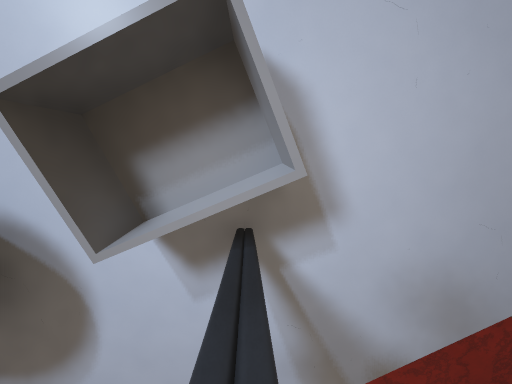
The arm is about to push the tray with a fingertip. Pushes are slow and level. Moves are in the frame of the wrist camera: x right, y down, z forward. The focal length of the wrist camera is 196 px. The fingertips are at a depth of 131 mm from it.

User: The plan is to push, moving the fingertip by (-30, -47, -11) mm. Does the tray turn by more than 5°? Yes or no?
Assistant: No
